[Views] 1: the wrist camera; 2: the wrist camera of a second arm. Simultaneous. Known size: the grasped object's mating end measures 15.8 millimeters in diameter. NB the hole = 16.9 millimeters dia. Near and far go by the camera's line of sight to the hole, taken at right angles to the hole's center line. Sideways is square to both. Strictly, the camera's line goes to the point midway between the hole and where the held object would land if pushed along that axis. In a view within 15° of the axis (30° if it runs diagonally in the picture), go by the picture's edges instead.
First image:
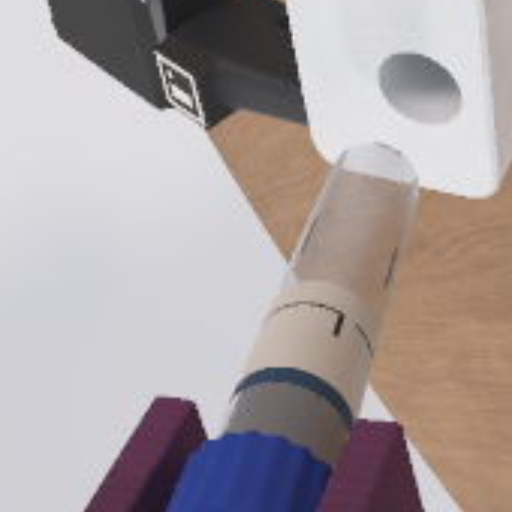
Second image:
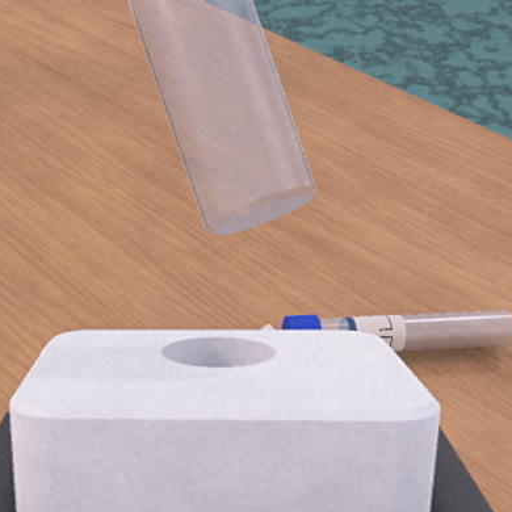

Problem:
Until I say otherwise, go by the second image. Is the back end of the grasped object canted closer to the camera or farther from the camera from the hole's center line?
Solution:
Farther
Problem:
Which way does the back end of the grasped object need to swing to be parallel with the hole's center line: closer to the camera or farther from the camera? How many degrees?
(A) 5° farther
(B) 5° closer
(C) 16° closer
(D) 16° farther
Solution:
C
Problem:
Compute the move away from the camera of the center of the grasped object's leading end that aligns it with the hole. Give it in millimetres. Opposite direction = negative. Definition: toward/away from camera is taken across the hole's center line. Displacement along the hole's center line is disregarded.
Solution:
0.7
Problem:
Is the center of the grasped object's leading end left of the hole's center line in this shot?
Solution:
No
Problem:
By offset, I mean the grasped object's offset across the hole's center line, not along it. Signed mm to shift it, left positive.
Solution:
5.8 mm
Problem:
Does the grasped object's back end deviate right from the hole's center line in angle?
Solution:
No
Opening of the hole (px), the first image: (419, 89)
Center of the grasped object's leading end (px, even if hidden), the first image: (375, 182)
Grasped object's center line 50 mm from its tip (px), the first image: (321, 332)
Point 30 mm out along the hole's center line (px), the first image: (351, 200)
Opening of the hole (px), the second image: (218, 351)
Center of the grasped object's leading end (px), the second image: (262, 215)
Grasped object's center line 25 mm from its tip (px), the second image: (203, 42)
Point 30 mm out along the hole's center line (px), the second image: (221, 135)
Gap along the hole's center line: 19.5 mm
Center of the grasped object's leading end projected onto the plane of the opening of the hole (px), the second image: (258, 353)
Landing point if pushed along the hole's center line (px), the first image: (417, 112)
